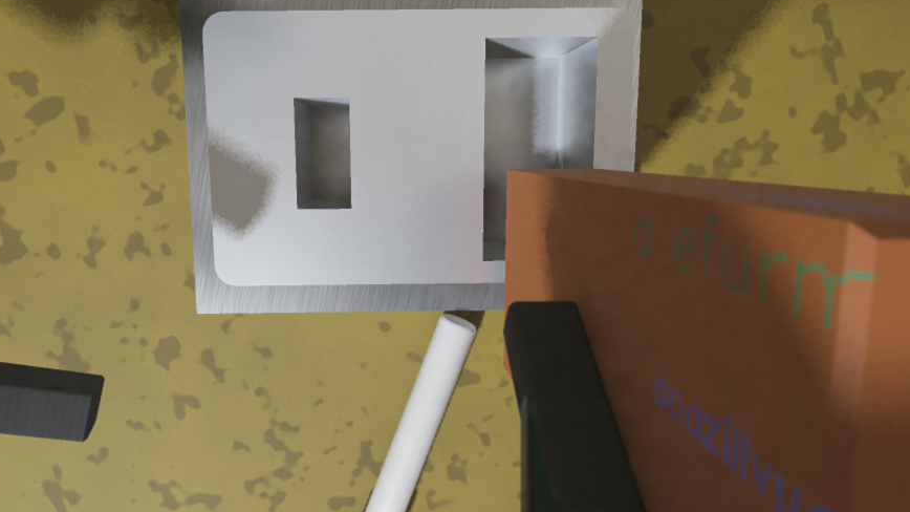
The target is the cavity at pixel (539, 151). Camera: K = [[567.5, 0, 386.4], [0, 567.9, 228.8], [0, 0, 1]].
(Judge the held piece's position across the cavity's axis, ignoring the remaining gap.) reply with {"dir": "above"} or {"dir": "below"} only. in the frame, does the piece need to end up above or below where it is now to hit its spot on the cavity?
{"dir": "above"}

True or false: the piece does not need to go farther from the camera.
True

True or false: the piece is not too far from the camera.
False

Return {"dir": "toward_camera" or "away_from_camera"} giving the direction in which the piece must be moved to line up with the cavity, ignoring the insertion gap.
{"dir": "toward_camera"}
